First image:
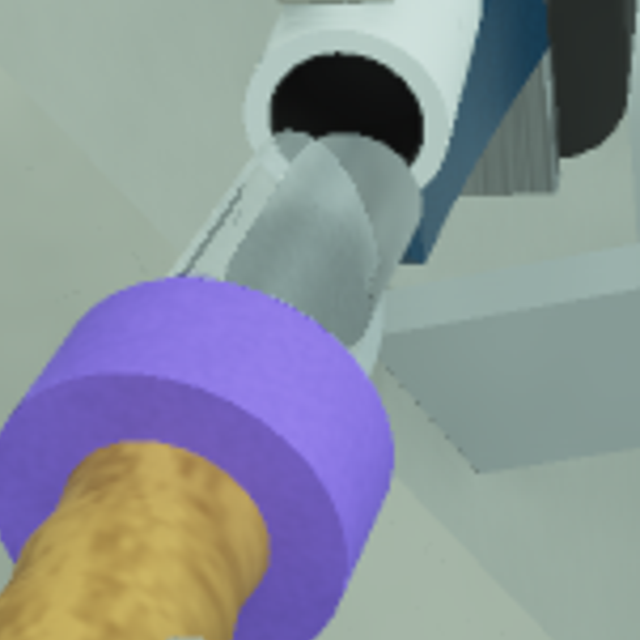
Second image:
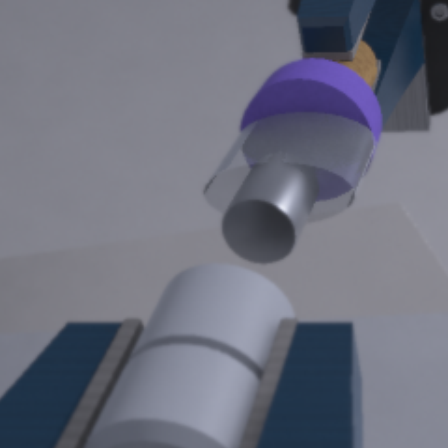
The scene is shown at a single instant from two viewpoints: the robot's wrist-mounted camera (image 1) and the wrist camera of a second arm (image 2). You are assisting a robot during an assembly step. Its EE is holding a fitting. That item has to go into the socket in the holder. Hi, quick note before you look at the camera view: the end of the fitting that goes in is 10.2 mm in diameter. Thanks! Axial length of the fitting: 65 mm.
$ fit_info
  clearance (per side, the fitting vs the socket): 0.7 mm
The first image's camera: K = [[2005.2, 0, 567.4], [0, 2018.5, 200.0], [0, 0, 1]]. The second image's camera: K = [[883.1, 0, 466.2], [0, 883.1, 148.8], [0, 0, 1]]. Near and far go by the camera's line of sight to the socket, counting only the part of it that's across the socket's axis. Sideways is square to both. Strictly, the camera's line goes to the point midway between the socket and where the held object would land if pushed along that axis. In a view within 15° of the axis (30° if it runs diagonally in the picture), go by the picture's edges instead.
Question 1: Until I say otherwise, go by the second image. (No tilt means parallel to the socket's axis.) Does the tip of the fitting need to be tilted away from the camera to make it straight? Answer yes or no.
yes
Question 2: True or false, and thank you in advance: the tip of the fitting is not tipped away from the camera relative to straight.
True
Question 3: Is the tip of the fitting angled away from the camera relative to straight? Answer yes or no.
no
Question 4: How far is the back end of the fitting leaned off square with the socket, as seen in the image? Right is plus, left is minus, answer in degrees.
3°
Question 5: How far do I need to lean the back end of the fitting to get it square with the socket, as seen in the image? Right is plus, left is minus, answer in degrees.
-3°
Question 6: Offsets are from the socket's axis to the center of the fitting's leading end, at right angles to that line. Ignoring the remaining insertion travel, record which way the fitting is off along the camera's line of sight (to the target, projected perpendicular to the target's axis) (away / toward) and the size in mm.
Toward, 3.1 mm
